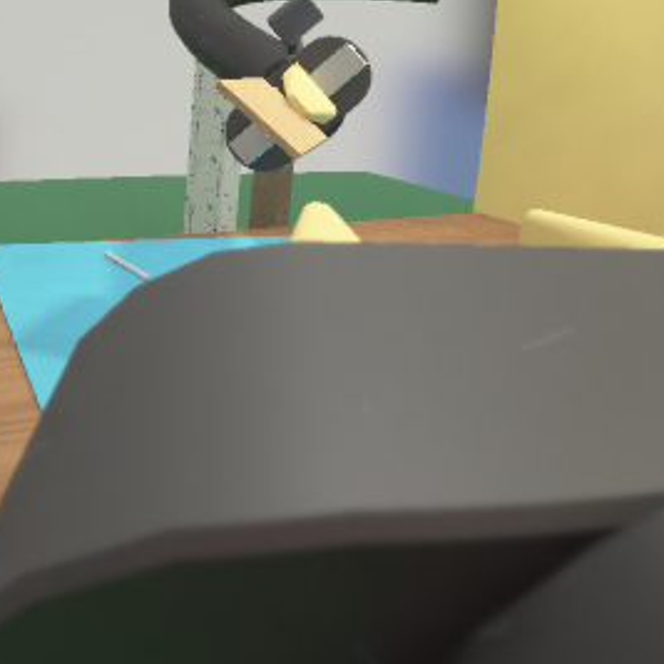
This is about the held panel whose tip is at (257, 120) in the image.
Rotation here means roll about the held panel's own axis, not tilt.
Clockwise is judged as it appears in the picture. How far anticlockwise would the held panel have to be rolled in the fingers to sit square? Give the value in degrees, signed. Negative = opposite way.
-8
